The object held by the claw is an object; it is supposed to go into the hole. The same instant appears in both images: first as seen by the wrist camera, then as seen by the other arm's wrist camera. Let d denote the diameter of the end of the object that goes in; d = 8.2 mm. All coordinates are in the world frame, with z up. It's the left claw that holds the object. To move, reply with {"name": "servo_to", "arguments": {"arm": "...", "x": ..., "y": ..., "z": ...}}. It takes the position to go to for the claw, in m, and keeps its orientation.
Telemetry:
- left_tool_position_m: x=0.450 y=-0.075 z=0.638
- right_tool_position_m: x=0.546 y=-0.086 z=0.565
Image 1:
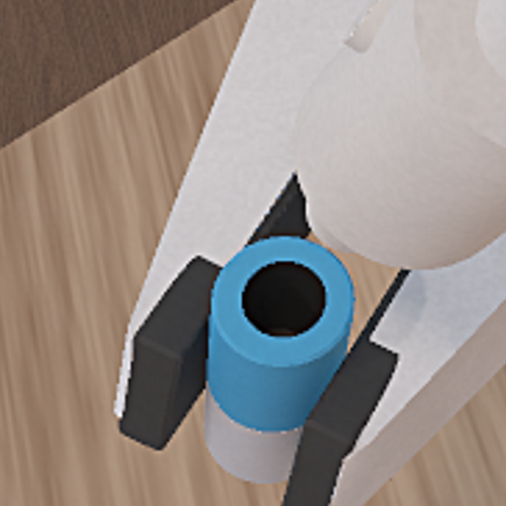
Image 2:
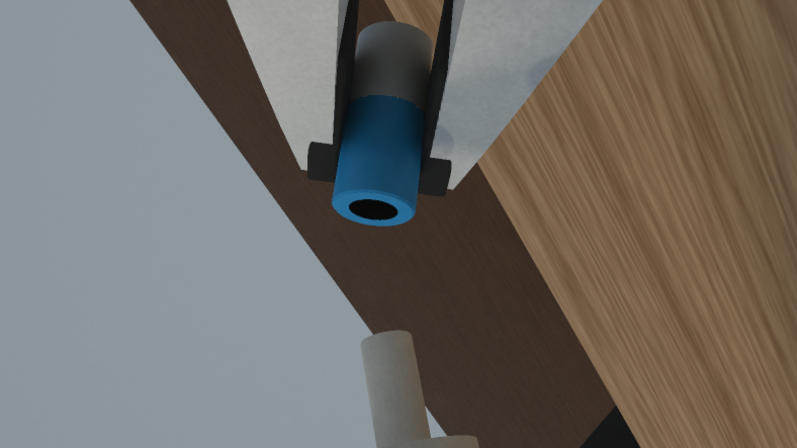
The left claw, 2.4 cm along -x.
{"name": "servo_to", "arguments": {"arm": "left", "x": 0.426, "y": -0.075, "z": 0.638}}
